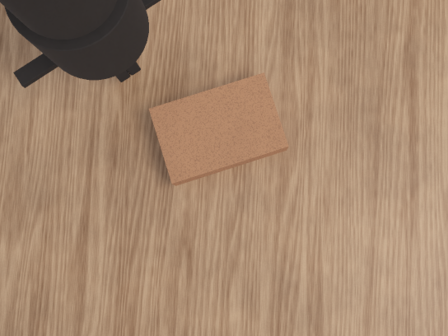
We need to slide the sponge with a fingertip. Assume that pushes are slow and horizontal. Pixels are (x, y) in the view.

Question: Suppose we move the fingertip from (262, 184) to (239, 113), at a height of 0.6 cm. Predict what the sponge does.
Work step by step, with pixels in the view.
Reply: In the view, it goes mostly up.
The center of mass is at (219, 130).
The push's line passes right of the center of mass.
Pushing up, right of the center of mass, turns it counterclockwise.
Answer: It slides, and turns counterclockwise by about 40° (seen from above).
